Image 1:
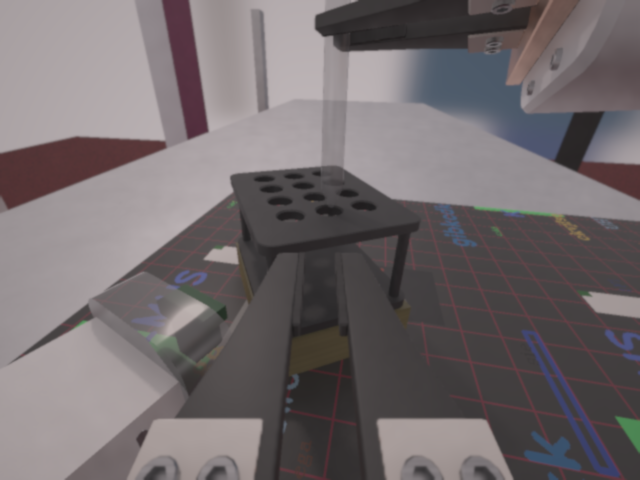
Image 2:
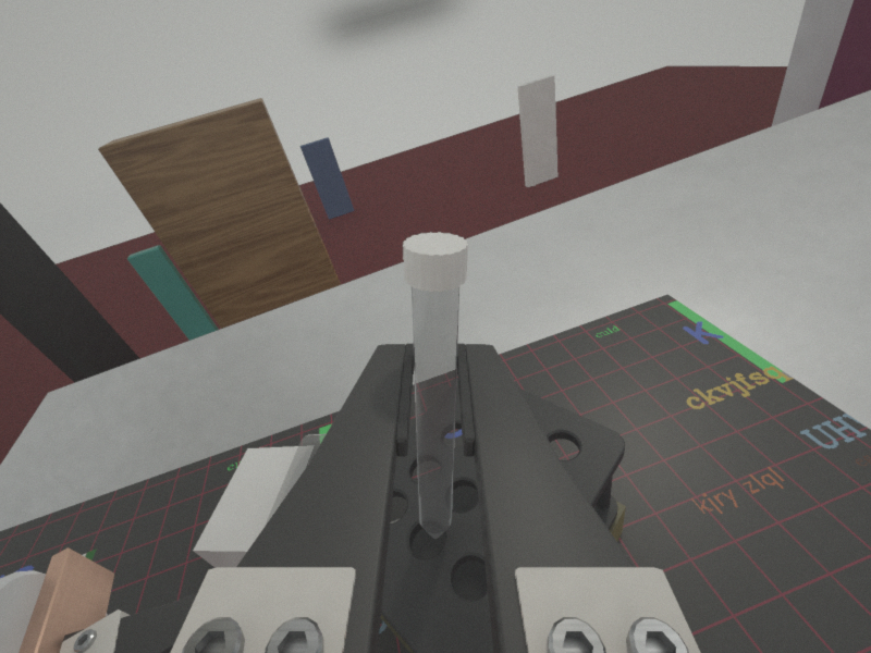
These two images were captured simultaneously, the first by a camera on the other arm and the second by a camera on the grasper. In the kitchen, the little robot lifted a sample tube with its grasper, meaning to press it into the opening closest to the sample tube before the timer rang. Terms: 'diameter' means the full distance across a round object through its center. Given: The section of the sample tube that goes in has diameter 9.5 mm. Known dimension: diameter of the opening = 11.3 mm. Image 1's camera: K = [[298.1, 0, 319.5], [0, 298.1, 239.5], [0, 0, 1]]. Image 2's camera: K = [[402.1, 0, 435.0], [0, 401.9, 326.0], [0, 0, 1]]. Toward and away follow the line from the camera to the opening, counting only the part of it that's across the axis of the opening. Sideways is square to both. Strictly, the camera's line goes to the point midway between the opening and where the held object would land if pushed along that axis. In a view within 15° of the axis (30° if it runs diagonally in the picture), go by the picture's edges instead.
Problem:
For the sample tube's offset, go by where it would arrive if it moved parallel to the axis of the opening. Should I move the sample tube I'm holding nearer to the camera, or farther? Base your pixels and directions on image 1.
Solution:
I should move it nearer.
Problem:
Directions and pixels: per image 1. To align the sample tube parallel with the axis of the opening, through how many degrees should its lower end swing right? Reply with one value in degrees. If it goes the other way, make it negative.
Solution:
-1
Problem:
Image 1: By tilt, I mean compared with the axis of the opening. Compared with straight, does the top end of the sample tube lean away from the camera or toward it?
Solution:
away
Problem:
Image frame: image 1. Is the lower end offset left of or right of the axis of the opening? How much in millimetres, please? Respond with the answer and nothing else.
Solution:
0.8 mm right
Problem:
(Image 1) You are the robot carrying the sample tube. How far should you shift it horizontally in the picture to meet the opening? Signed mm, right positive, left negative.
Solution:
-0.8 mm
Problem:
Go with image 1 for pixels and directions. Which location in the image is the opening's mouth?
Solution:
[329, 210]
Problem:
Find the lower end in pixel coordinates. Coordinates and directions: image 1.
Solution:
[331, 206]
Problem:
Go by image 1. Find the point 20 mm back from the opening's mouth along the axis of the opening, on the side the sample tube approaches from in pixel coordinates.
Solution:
[331, 163]
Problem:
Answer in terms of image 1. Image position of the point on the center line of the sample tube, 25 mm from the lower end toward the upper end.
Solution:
[333, 147]
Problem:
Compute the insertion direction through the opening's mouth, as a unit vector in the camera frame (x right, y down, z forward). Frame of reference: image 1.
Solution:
[-0.02, 0.87, 0.49]
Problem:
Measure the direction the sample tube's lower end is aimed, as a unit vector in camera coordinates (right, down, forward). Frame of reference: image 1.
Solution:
[-0.02, 0.96, 0.27]
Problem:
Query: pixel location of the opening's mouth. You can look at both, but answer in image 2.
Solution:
[426, 537]
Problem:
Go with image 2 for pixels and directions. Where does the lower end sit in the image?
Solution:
[435, 534]
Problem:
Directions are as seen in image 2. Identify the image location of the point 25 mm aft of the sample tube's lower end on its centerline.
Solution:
[435, 481]
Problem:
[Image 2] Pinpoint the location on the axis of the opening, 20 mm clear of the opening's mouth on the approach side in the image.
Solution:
[410, 504]
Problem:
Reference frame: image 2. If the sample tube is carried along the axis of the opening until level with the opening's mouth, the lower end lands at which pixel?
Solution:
[435, 535]
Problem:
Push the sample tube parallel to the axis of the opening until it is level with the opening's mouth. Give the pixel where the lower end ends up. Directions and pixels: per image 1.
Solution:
[331, 207]
